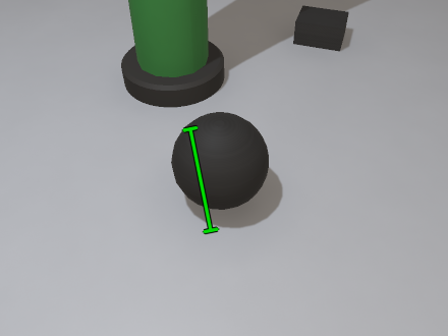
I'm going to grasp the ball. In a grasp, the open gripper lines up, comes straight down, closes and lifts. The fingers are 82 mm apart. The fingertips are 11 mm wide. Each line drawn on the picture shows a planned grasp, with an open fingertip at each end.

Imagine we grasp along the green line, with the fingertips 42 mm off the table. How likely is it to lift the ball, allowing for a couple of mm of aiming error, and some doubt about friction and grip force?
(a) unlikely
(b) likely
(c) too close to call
a
